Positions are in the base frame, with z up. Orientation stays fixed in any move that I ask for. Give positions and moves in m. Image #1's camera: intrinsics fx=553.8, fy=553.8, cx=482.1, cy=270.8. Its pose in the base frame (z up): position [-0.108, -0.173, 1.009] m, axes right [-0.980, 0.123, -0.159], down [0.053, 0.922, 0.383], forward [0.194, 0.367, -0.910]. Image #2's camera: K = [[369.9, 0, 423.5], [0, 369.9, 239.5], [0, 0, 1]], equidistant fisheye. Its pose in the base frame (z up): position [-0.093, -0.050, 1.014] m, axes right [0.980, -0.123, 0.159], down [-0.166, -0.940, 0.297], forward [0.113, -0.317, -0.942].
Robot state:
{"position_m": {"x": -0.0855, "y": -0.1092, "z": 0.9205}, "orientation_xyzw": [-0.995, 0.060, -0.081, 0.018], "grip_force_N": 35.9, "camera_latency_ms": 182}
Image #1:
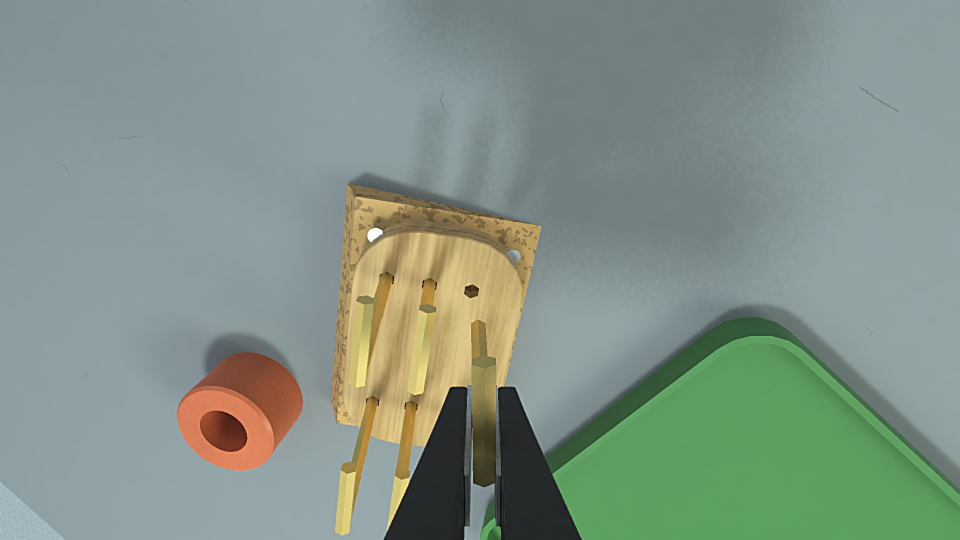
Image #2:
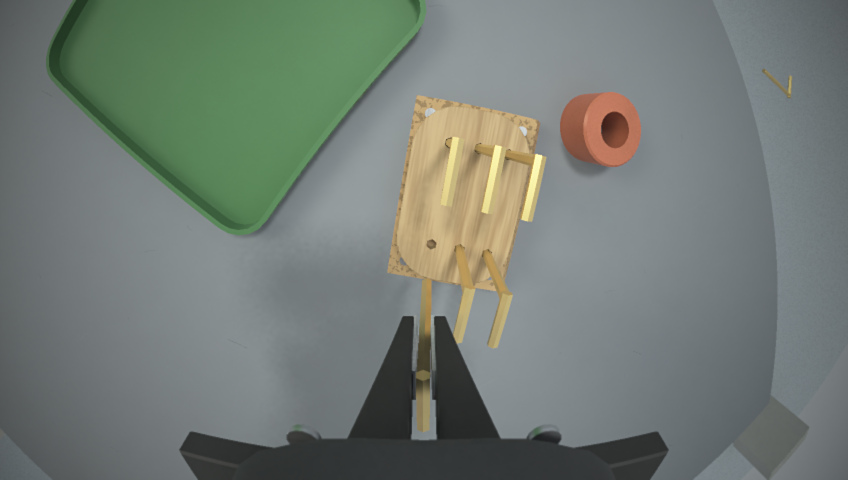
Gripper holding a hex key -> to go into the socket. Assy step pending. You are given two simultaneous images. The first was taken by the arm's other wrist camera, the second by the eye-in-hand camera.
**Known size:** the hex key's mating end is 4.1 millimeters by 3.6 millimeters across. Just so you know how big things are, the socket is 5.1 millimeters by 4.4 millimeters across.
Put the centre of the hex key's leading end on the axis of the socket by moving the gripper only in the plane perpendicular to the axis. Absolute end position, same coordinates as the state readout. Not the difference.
{"x": -0.0834, "y": -0.1035, "z": 0.9206}
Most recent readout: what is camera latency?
182 ms
